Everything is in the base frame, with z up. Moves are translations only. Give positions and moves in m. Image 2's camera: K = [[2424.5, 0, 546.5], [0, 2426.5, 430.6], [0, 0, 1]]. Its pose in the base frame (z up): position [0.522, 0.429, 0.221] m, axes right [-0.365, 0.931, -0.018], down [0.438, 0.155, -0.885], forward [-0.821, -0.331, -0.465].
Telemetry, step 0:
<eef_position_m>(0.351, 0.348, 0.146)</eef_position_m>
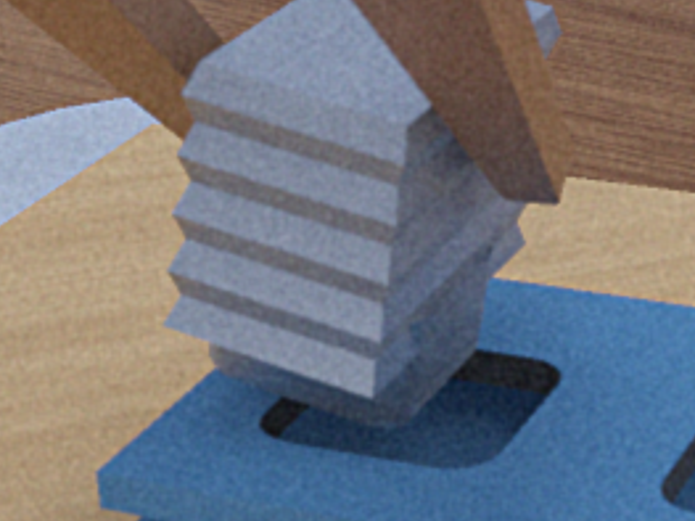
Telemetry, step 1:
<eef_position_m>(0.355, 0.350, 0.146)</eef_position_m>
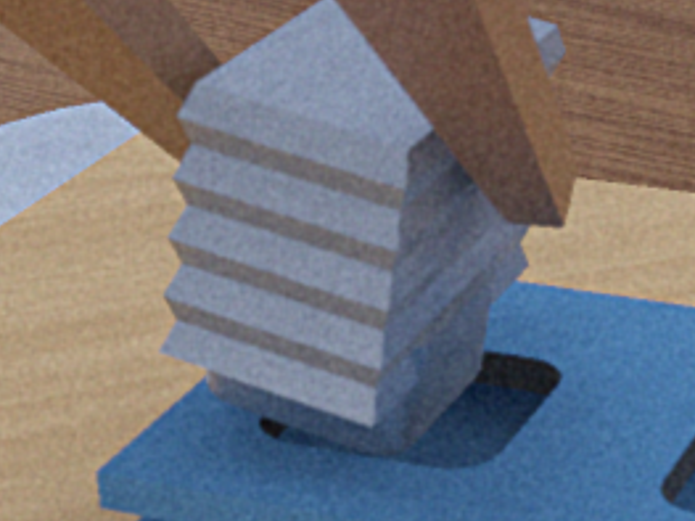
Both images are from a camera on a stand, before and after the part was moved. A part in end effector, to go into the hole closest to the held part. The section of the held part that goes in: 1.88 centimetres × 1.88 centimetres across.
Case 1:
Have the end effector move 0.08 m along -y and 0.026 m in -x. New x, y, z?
(0.329, 0.270, 0.146)

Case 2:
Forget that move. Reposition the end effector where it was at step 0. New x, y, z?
(0.351, 0.348, 0.146)
